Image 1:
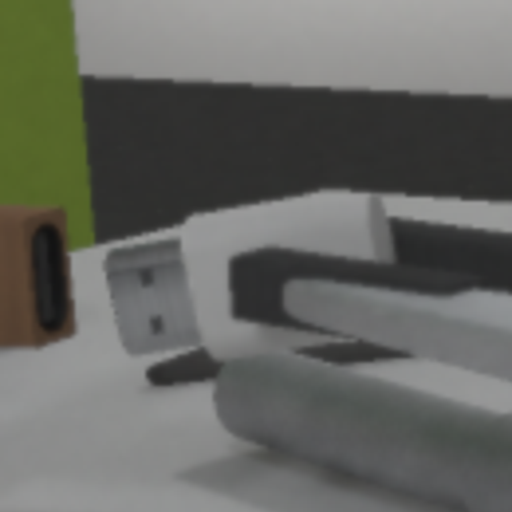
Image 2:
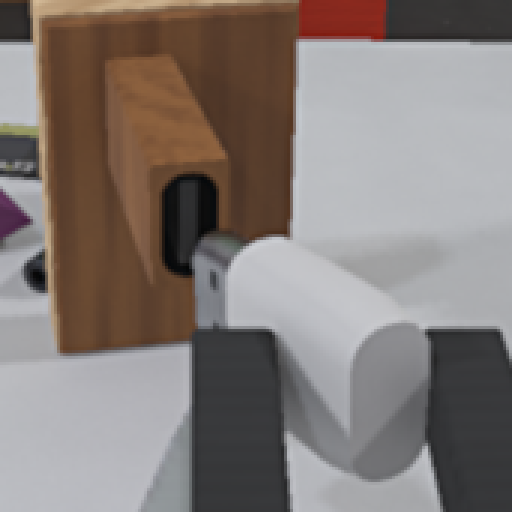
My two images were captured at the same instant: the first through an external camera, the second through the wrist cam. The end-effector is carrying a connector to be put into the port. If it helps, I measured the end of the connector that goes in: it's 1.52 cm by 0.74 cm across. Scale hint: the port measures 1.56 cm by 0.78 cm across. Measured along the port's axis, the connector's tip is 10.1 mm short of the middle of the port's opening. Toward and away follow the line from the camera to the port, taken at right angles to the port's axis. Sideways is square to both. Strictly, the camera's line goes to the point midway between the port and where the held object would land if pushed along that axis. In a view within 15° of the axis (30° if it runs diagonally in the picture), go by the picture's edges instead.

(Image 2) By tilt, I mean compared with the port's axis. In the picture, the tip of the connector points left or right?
left

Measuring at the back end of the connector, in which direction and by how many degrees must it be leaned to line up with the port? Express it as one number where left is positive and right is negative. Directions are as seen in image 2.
+17°

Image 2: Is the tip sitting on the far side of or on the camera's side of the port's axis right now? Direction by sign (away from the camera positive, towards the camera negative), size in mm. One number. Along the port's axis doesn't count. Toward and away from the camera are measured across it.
4.0

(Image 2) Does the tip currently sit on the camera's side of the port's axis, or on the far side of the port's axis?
far side

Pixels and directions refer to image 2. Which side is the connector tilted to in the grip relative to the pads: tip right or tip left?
left

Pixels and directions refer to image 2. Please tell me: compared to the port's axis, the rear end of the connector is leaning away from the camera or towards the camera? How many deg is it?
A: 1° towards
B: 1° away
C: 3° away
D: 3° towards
D

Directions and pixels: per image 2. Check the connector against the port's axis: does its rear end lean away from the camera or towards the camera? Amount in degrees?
3° towards
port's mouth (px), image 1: (49, 277)
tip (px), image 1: (121, 303)
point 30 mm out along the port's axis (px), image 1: (235, 285)
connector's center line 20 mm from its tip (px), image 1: (257, 279)
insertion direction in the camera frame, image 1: [-0.92, -0.05, 0.40]
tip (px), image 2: (220, 285)
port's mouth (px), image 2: (189, 225)
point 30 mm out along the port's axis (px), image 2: (242, 347)
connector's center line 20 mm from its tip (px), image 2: (300, 341)
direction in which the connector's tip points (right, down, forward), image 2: [-0.43, -0.32, 0.84]
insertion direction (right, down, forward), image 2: [-0.20, -0.50, 0.85]
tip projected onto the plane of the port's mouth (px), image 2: (204, 248)
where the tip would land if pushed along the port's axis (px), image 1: (59, 300)
